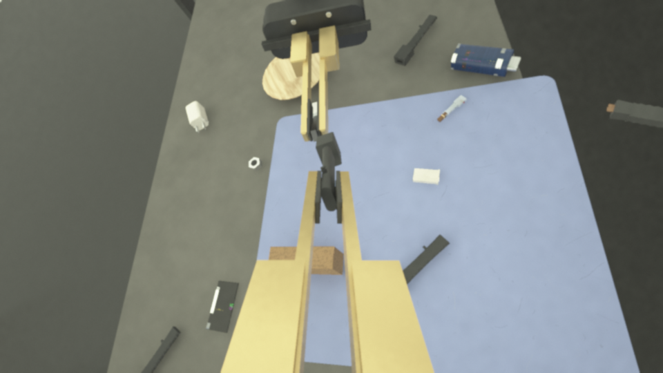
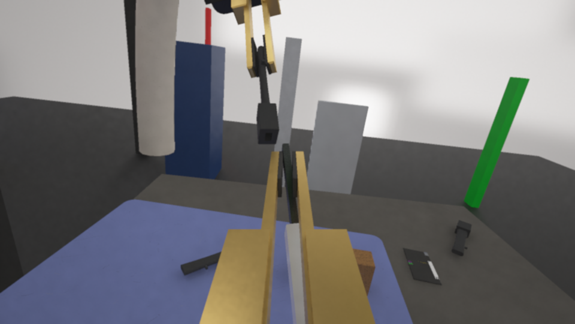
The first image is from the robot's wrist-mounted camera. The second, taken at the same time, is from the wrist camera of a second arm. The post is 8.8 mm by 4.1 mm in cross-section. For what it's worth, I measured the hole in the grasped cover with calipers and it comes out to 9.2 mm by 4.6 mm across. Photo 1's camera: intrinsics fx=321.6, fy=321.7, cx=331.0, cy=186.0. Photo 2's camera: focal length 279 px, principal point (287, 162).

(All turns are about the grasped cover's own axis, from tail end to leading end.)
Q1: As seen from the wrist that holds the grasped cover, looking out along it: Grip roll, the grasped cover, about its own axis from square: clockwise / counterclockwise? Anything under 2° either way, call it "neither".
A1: counterclockwise
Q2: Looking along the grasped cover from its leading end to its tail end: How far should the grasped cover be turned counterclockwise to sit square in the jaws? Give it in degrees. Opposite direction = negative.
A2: 20
